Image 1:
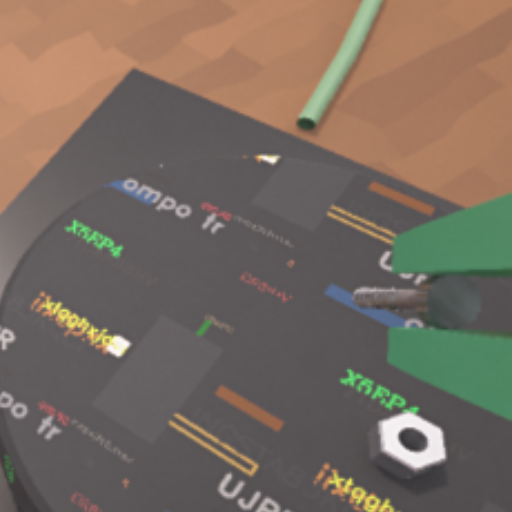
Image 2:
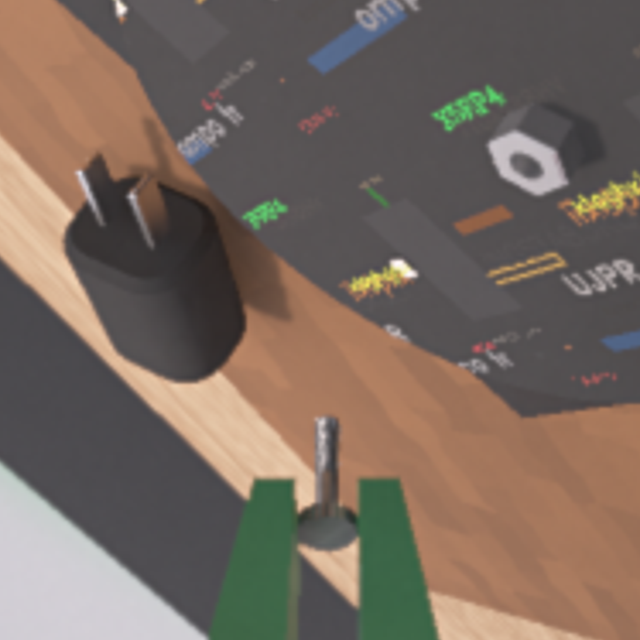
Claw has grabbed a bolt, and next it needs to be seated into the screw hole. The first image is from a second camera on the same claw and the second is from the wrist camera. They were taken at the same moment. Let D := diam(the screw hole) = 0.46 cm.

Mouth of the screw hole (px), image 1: (413, 439)
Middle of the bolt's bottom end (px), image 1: (362, 298)
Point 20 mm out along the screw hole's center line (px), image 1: (472, 394)
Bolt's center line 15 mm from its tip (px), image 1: (446, 301)
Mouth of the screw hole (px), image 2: (526, 166)
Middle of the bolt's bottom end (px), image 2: (327, 422)
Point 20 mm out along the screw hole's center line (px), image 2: (449, 291)
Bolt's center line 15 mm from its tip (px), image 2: (326, 525)
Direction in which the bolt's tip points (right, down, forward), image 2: [-0.02, -0.71, 0.70]
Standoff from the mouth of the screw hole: 34.0 mm
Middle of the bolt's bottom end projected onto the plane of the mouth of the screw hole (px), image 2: (455, 220)
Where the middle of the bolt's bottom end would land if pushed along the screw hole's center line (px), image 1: (289, 389)
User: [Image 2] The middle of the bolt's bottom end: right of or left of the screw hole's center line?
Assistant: Left
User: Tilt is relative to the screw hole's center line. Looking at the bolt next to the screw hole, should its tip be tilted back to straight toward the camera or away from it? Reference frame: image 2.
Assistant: Its tip should be tilted back toward the camera.
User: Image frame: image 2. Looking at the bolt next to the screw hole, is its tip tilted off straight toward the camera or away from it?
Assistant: Its tip is tilted off away from the camera.
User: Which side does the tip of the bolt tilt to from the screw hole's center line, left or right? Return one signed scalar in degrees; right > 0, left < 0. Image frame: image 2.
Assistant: -25
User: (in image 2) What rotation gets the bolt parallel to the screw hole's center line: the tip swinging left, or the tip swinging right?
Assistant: Right
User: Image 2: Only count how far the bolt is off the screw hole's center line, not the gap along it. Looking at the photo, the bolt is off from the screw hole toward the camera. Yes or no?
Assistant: No
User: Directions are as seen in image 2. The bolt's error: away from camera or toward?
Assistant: Away from the camera.
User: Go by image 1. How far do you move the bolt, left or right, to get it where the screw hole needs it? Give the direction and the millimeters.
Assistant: 16.5 mm right
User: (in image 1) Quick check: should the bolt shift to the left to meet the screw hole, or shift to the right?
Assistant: It should shift to the right.
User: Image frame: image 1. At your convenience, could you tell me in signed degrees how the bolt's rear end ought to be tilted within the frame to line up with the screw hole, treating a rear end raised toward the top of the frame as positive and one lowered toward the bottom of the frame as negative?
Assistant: +31°
